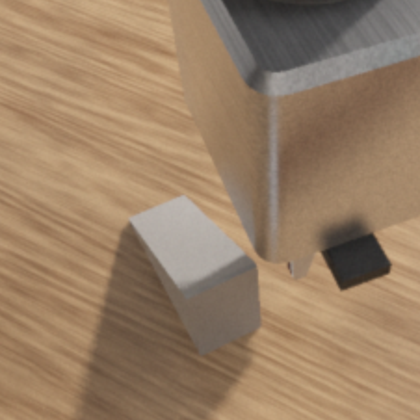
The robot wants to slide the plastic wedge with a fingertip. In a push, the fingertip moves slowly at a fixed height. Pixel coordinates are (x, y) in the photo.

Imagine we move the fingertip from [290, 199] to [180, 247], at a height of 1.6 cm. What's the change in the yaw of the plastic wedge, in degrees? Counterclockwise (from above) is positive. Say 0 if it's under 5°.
29
